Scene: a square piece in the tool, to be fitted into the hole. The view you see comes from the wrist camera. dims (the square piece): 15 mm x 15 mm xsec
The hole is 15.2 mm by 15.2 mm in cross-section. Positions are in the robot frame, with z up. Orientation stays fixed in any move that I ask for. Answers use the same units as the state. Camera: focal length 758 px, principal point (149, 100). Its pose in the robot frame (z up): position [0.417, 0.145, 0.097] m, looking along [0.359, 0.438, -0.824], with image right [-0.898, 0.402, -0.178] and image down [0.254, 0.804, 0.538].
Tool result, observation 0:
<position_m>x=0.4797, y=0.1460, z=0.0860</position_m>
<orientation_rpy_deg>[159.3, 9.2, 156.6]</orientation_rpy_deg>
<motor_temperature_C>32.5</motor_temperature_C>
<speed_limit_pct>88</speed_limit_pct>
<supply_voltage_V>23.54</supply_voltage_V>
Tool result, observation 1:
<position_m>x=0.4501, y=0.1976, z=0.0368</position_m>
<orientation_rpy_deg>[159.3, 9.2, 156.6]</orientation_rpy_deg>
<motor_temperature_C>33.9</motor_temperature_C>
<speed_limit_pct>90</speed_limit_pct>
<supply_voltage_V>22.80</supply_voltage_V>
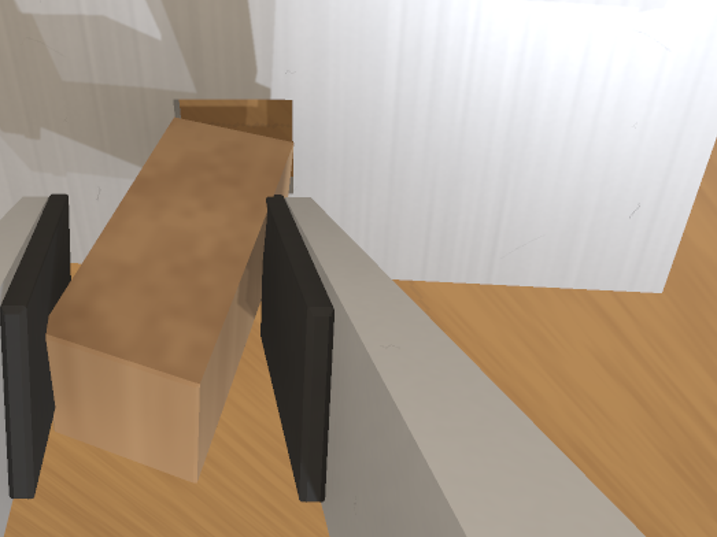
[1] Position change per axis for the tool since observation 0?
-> x=-0.0296, y=0.0516, z=-0.0492

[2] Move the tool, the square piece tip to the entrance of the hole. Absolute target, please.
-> x=0.4501, y=0.1976, z=0.0307

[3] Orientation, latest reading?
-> [159.3, 9.2, 156.6]

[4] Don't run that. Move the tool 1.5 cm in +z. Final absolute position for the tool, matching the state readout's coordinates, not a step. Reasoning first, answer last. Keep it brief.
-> Now at x=0.4501, y=0.1976, z=0.0368
Move by x=0.0000, y=0.0000, z=0.0150
x: 0.4501 + 0.0000 = 0.4501
y: 0.1976 + 0.0000 = 0.1976
z: 0.0368 + 0.0150 = 0.0518
So: x=0.4501, y=0.1976, z=0.0518
